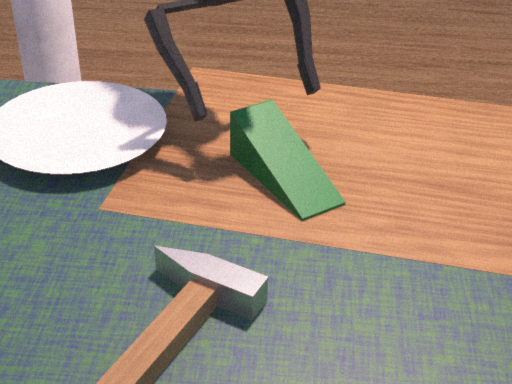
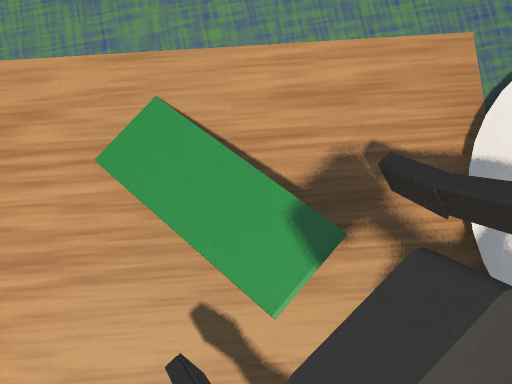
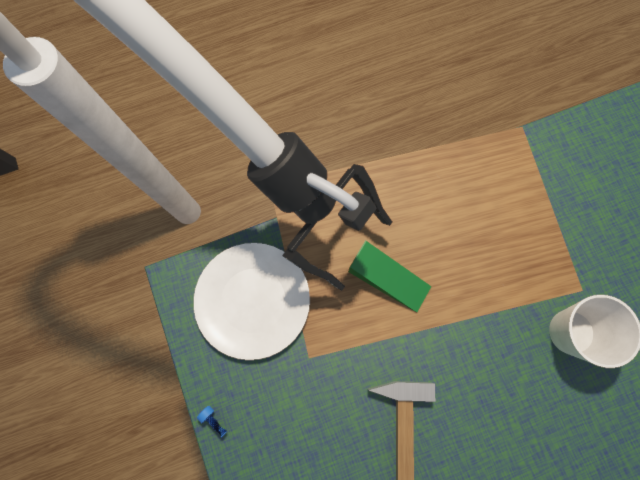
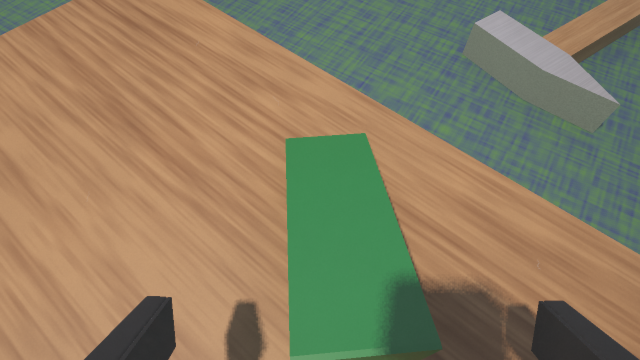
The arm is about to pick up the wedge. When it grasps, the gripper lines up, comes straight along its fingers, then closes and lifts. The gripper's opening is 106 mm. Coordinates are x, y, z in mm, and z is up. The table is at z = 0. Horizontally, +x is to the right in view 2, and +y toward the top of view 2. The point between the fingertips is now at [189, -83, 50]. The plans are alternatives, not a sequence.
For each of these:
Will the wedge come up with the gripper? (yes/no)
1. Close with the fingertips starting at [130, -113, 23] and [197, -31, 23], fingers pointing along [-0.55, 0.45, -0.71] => yes
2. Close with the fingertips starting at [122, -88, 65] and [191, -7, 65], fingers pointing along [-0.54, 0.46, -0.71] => no
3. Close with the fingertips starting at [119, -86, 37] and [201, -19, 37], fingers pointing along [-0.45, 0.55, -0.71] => no
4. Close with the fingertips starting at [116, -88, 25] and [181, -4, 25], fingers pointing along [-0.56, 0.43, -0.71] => yes
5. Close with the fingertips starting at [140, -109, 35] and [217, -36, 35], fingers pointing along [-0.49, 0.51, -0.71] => yes
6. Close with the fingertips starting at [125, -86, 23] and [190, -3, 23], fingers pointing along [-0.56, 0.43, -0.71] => yes
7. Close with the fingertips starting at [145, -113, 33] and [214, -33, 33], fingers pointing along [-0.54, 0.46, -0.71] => yes
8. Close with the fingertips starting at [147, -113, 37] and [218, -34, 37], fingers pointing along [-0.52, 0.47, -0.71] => yes
